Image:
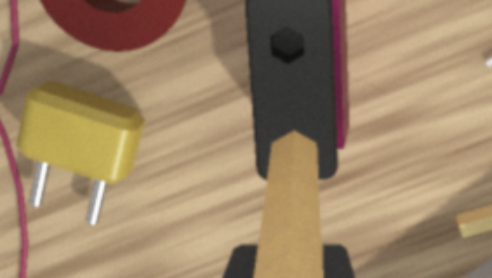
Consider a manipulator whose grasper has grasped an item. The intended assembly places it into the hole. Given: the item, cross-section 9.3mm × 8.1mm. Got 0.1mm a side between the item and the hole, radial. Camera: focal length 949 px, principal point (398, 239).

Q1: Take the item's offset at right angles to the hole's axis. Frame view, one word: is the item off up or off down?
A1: down

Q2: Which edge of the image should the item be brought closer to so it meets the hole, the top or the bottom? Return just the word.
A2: top

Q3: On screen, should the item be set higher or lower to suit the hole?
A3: higher

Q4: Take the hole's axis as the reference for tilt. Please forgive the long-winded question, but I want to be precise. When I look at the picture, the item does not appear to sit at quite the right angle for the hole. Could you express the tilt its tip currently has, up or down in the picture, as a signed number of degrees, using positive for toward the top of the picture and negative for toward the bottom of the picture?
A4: -3°

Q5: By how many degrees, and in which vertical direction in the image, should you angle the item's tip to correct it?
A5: 3° up

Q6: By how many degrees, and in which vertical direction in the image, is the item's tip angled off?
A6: 3° down

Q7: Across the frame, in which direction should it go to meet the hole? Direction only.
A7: left

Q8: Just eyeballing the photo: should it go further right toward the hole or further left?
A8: It should go further left.
